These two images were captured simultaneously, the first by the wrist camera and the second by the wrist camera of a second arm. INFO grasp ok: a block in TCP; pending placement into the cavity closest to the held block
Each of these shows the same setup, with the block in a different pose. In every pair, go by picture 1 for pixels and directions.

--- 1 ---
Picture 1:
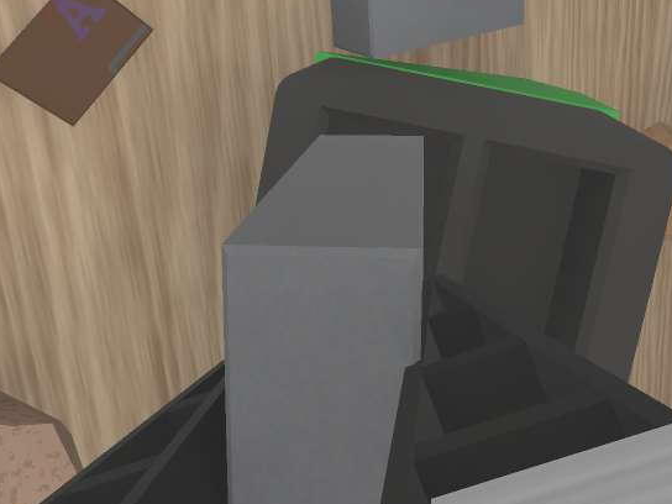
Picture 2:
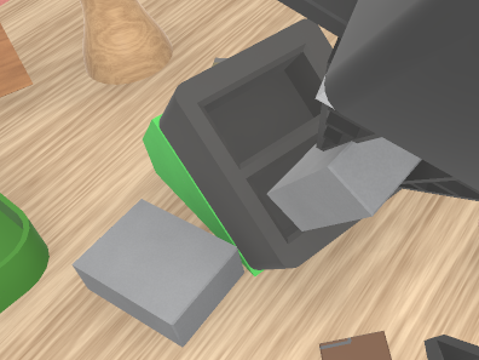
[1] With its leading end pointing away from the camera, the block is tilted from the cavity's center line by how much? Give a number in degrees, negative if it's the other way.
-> 0.0

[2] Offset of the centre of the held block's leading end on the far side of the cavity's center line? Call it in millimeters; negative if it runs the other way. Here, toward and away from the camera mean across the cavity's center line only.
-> -4.3

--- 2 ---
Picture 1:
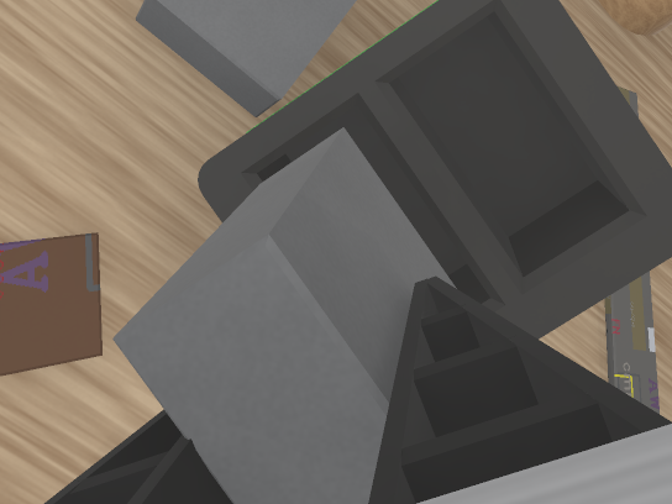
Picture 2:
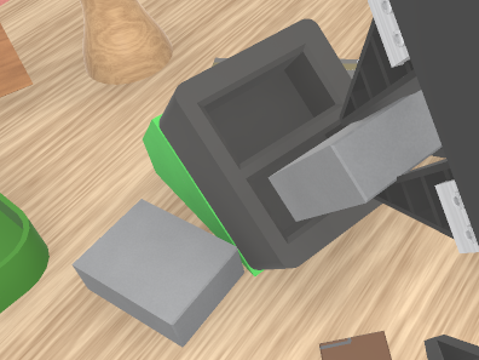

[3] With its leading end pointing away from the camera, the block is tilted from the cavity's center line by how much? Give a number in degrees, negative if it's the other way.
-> -0.3

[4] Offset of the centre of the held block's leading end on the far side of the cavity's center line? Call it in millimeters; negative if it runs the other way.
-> -2.5
